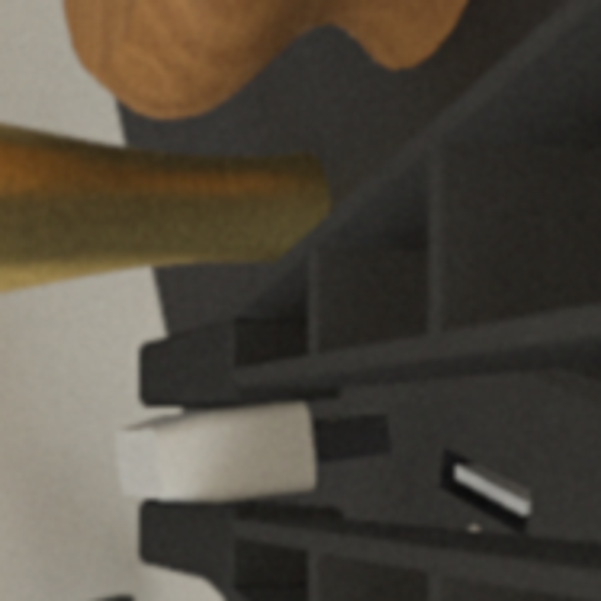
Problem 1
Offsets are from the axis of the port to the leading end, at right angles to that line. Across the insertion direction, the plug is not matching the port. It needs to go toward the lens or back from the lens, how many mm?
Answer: Toward the lens, 16.1 mm.
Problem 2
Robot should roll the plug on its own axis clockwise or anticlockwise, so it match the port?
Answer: clockwise
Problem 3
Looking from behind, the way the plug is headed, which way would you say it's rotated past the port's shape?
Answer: Counterclockwise.
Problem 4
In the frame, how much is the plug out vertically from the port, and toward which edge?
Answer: 6.9 mm, toward the top edge
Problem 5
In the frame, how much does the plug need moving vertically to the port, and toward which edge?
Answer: 6.9 mm, toward the bottom edge
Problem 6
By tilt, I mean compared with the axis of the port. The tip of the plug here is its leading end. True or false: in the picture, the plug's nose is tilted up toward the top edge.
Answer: True
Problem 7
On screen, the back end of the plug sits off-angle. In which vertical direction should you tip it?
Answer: Up
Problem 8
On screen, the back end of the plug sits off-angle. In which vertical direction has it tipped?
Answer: Down
